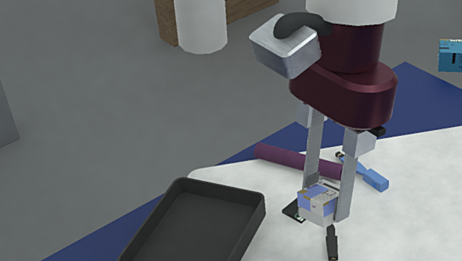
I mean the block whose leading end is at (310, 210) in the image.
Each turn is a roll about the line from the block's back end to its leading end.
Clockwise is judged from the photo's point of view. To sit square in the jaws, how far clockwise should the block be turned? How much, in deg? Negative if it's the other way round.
12
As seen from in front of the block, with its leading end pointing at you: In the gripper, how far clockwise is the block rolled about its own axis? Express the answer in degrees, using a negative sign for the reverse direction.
-12
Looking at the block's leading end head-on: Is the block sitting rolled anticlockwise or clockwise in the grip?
anticlockwise
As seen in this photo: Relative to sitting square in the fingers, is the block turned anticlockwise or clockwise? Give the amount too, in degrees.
anticlockwise, 12°
